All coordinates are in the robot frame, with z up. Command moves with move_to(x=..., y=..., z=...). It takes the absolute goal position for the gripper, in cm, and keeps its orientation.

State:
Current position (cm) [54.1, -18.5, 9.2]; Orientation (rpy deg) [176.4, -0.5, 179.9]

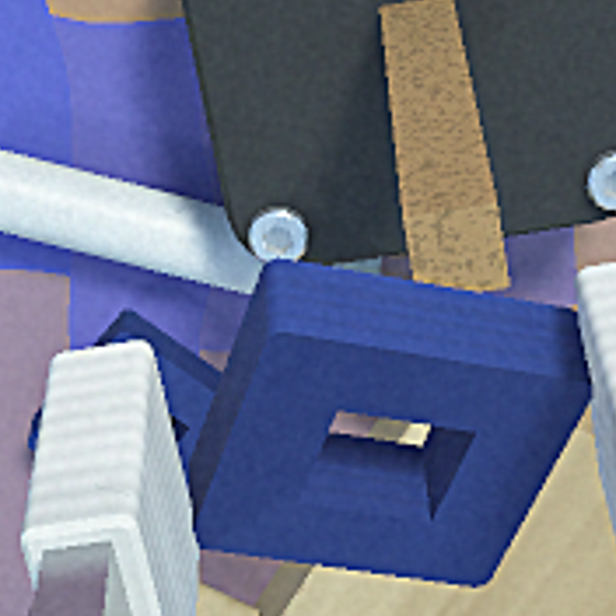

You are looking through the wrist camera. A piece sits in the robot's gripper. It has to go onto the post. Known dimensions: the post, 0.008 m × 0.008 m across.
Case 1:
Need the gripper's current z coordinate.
9.2 cm
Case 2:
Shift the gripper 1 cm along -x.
move_to(x=53.1, y=-18.5, z=9.2)
